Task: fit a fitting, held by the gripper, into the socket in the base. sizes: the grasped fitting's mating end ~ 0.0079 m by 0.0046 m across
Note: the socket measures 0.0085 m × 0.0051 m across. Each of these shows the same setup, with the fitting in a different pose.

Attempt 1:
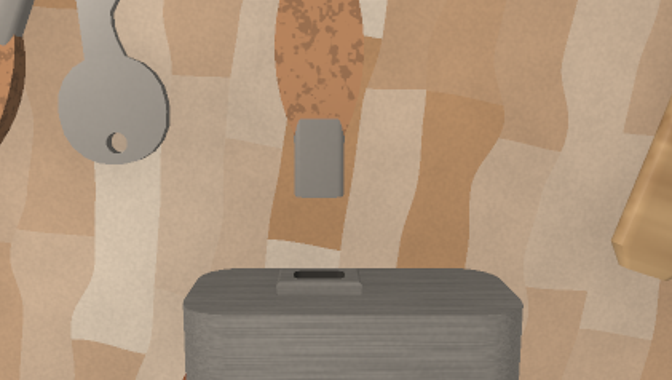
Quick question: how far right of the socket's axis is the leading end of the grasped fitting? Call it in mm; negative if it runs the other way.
0.0
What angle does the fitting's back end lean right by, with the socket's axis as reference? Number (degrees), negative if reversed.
0
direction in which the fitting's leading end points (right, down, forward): [0.00, 0.98, 0.19]
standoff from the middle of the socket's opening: 13.2 mm

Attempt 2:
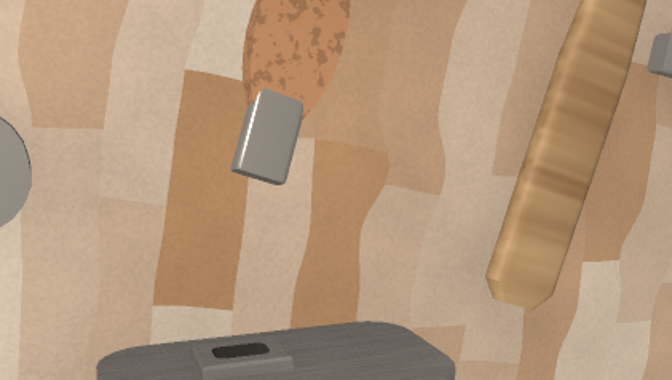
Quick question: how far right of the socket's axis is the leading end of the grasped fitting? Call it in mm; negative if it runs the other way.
+3.0
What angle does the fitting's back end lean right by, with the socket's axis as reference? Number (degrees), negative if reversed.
+16
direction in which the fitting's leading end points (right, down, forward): [-0.25, 0.96, -0.09]
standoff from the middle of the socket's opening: 26.3 mm

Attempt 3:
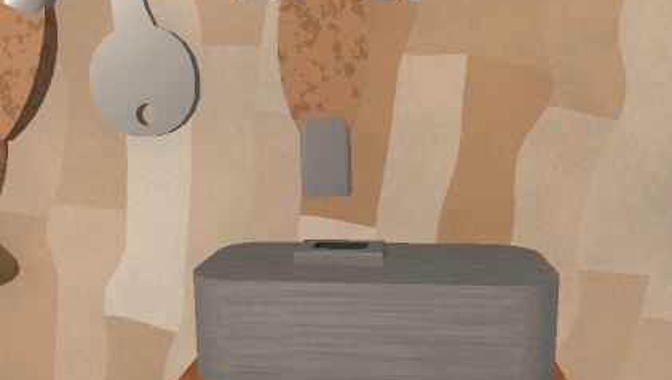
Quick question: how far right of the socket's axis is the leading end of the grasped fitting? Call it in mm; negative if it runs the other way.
-2.1
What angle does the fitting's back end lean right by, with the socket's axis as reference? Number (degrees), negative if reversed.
-1
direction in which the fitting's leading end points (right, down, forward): [0.03, 0.99, 0.16]
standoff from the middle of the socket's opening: 7.3 mm

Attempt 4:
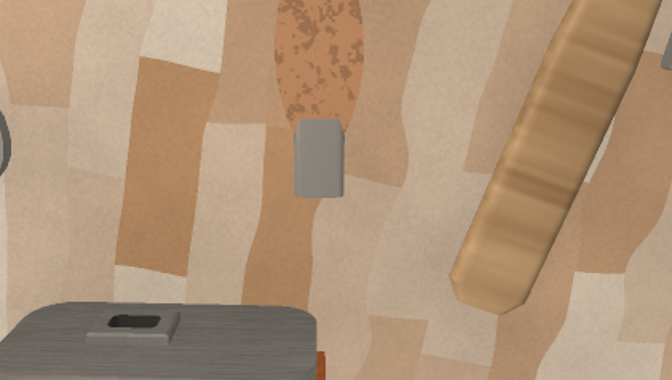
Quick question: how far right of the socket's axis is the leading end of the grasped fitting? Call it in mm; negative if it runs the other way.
+30.8
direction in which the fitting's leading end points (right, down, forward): [0.00, 0.98, 0.19]
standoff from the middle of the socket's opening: 22.6 mm

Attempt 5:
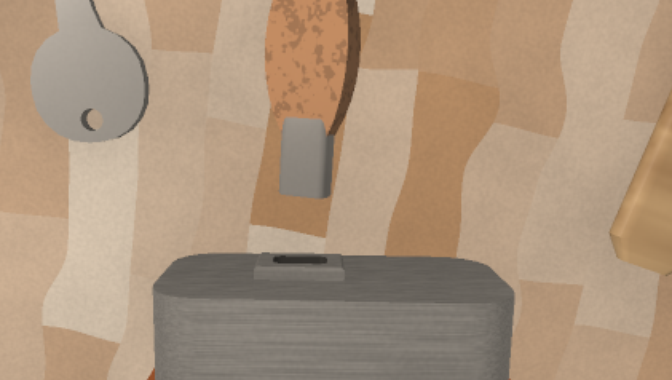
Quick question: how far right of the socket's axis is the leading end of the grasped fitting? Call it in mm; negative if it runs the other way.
+0.6
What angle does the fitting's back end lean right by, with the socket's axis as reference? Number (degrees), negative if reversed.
+2
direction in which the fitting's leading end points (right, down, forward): [-0.06, 0.98, 0.19]
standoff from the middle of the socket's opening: 9.4 mm

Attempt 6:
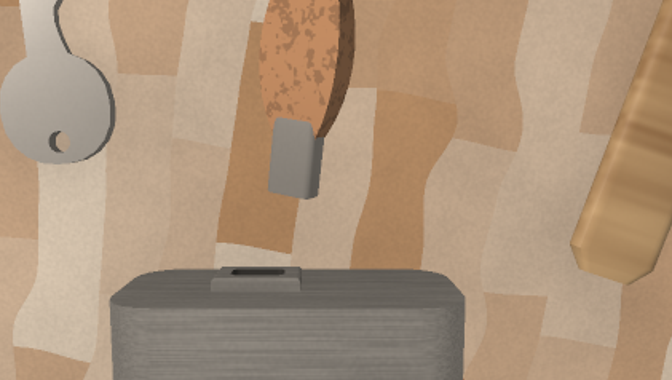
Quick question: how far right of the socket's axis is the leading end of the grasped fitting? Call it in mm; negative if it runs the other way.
+5.7
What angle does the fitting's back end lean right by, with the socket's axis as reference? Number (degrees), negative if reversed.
+6
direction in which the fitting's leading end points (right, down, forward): [-0.11, 0.96, 0.25]
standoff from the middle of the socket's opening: 11.9 mm
